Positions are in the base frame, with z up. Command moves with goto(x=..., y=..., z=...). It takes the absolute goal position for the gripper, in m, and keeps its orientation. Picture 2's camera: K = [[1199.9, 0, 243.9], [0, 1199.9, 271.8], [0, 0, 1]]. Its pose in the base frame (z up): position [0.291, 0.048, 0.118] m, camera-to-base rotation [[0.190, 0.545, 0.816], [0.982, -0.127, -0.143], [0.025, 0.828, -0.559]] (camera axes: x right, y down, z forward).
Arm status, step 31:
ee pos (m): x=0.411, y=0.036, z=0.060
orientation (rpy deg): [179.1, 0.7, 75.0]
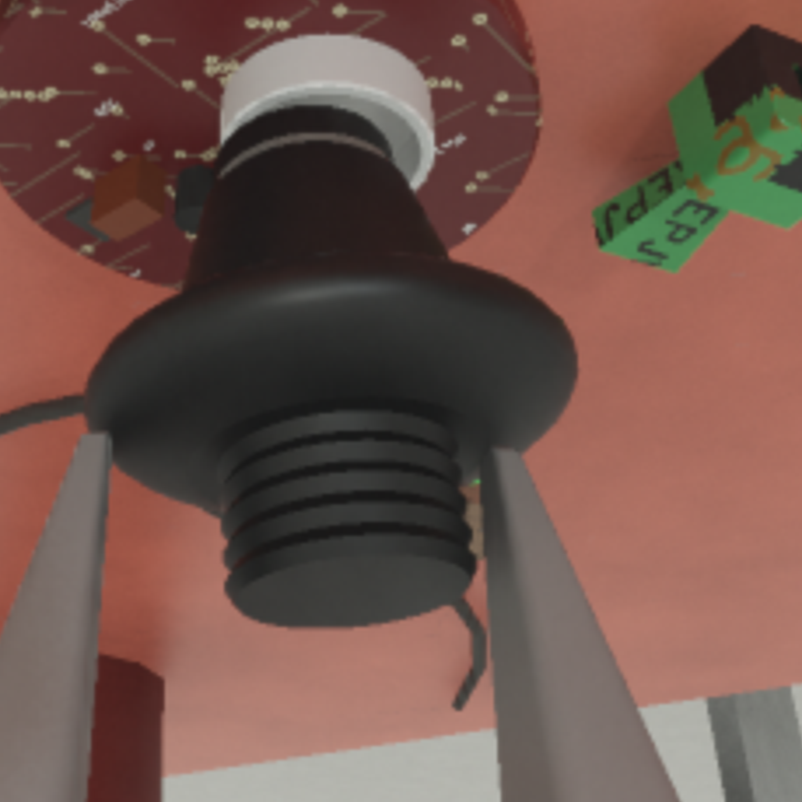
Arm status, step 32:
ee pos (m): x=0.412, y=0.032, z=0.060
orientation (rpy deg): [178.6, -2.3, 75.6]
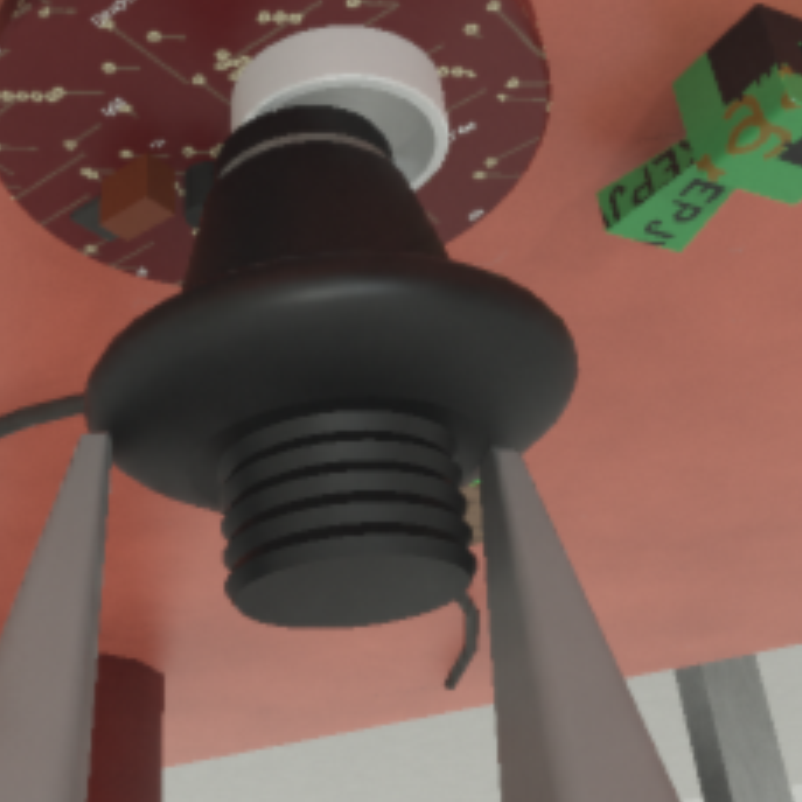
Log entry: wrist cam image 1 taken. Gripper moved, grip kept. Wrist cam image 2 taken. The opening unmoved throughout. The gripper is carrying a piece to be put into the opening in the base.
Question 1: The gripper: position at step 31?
x=0.411, y=0.036, z=0.060
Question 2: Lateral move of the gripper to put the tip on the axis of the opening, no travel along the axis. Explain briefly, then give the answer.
Now at x=0.412, y=0.032, z=0.060
Move by x=0.002, y=0.005, z=0.000
x: 0.412 + 0.002 = 0.414
y: 0.032 + 0.005 = 0.037
z: 0.060 + 0.000 = 0.060
Final answer: goto(x=0.414, y=0.037, z=0.060)
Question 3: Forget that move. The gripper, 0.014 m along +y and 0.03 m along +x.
goto(x=0.442, y=0.046, z=0.060)
